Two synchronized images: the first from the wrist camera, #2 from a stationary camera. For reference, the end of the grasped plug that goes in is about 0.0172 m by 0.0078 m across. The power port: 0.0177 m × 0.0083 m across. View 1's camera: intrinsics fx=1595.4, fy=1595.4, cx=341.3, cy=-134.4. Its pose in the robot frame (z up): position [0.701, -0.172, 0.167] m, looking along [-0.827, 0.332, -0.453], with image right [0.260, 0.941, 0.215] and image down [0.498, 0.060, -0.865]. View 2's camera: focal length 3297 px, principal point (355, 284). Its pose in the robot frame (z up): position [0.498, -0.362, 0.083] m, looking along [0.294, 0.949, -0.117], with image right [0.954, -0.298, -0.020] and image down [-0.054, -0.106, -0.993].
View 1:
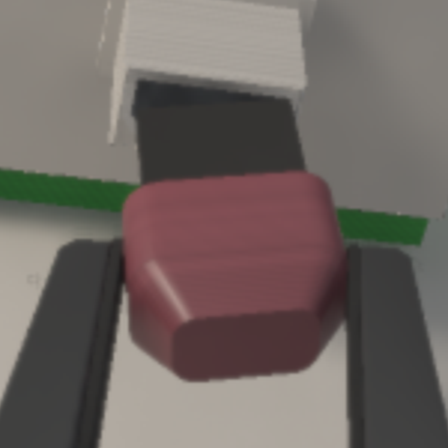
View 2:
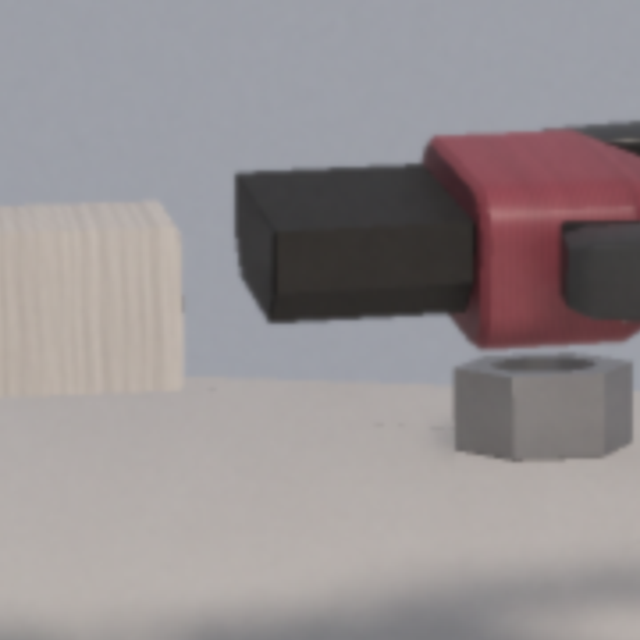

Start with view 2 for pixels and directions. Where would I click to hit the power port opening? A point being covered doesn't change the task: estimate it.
(173, 292)

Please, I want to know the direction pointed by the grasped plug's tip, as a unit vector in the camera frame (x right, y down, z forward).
[-0.98, 0.05, -0.19]

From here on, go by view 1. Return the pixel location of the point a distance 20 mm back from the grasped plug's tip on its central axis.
(232, 253)

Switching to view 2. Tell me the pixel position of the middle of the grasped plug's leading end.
(253, 251)

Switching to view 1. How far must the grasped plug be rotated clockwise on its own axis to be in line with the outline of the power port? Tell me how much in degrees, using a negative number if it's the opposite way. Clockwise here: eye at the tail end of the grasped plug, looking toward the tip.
10

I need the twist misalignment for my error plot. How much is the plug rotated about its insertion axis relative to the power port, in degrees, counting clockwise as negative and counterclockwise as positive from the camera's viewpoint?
10°

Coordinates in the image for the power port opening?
(207, 117)

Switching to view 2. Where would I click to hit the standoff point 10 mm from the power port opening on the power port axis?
(305, 287)

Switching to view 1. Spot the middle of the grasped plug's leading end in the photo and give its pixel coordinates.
(213, 130)

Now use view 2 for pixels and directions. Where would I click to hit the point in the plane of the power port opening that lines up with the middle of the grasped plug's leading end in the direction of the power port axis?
(171, 253)

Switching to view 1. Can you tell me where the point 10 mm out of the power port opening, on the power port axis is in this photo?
(208, 172)

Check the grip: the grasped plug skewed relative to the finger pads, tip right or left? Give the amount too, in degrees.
9 deg left

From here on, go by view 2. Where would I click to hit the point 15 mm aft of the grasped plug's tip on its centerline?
(446, 241)

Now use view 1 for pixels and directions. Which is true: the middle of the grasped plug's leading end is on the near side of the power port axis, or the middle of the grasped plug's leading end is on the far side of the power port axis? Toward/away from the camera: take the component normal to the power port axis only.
Near side

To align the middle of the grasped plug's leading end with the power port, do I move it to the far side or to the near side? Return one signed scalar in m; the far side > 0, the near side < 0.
0.003

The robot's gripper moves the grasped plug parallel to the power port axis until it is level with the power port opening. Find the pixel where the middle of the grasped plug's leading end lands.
(212, 97)
